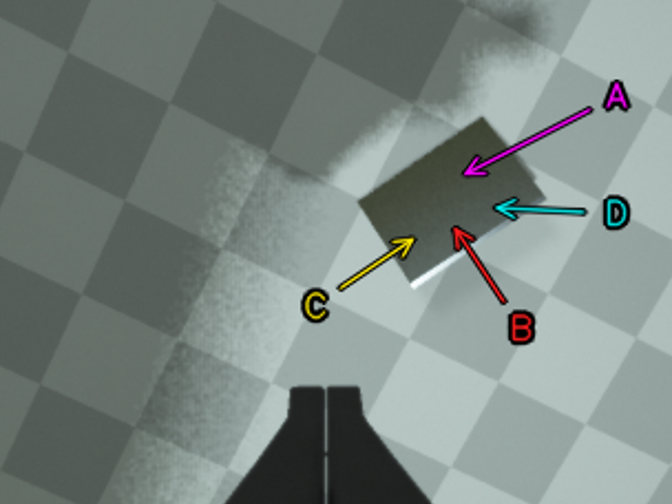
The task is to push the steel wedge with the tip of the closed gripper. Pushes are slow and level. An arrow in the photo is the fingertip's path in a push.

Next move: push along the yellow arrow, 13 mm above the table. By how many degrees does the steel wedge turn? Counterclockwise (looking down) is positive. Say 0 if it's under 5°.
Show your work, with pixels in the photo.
The push goes from (340, 288) to (412, 239).
In the photo, it goes mostly right.
The center of mass is at (453, 209).
The push's line passes through the center of mass.
Pushing right, through the center of mass, slides it with almost no turn.
Answer: 0
